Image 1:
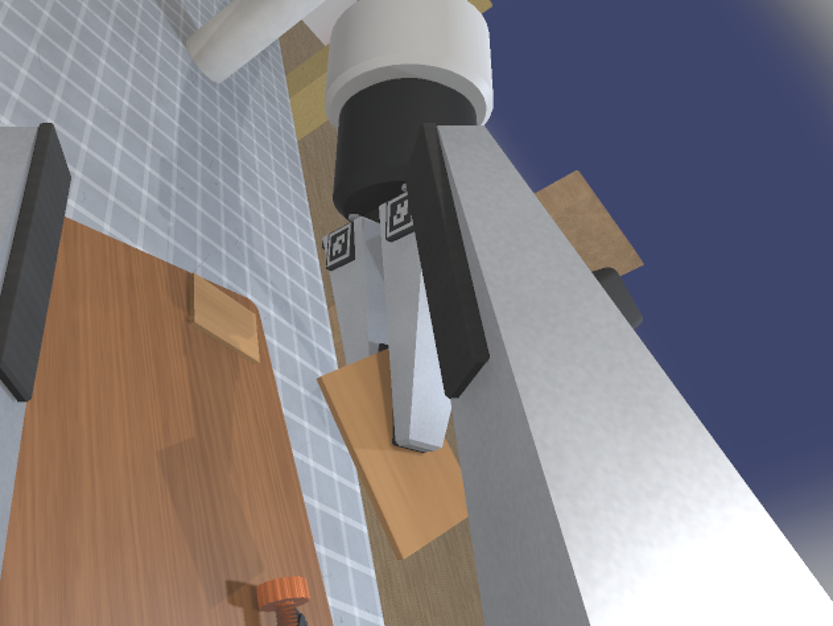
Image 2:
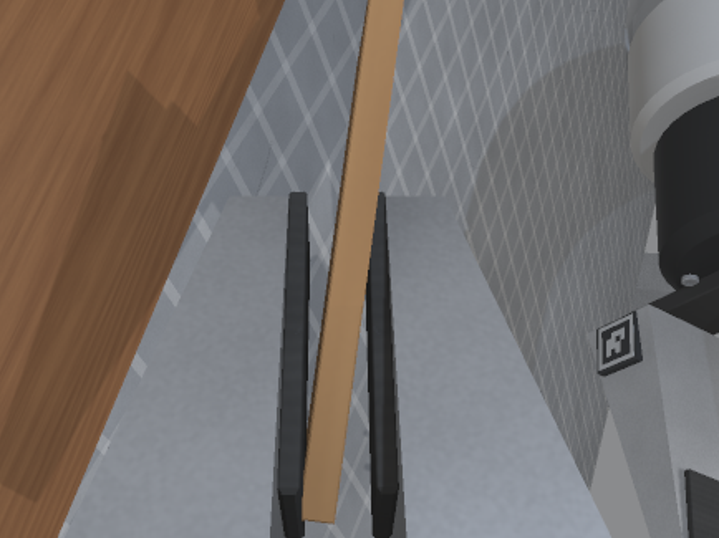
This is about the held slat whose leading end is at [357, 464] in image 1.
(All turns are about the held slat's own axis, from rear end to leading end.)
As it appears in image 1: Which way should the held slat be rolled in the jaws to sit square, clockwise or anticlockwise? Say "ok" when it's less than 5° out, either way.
clockwise
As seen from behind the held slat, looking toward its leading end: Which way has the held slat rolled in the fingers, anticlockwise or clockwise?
clockwise
